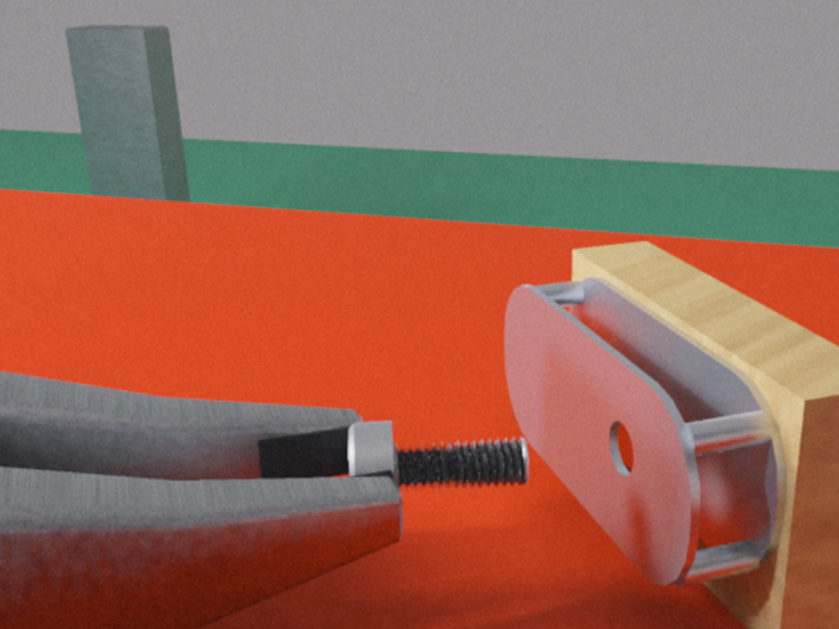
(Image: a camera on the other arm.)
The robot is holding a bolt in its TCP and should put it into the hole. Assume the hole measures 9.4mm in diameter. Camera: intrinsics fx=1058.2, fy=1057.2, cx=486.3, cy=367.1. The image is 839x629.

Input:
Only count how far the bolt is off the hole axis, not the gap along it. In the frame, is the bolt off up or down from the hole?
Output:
up
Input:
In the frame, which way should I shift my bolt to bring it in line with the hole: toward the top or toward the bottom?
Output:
bottom
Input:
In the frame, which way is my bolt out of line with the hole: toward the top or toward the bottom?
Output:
top
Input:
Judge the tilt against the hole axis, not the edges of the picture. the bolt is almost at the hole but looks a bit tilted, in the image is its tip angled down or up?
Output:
its tip is angled down.
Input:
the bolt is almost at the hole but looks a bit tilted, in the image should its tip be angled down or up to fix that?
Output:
its tip should be angled up.
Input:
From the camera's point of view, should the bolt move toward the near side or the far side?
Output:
Toward the far side.
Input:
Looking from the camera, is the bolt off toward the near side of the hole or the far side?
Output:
Near side
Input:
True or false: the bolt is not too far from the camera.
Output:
True
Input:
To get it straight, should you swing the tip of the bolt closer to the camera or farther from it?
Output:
farther
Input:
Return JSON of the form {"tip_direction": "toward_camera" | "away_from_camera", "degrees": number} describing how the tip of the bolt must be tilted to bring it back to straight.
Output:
{"tip_direction": "away_from_camera", "degrees": 11.4}
